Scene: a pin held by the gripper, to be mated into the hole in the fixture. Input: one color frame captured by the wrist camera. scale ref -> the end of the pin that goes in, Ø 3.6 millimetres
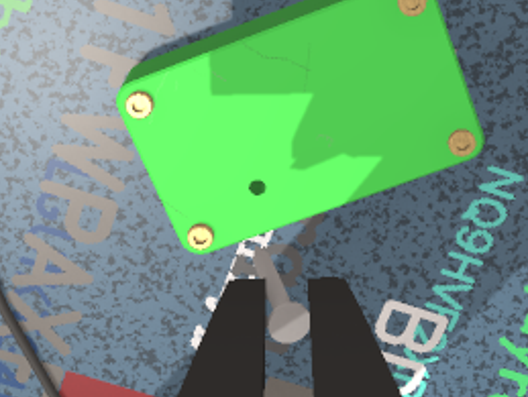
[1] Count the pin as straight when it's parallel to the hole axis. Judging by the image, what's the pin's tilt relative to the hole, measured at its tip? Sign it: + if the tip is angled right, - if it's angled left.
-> -13°

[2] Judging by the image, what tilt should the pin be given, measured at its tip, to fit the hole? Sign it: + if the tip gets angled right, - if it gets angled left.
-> 13°

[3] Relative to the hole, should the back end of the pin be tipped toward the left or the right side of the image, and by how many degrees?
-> Toward the left side, 13 degrees

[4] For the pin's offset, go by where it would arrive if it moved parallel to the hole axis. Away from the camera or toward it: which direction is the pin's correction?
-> Toward the camera.

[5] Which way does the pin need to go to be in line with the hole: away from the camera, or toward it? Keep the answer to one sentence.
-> It needs to go toward the camera.

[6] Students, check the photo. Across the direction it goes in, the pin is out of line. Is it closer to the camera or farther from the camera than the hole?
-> Farther
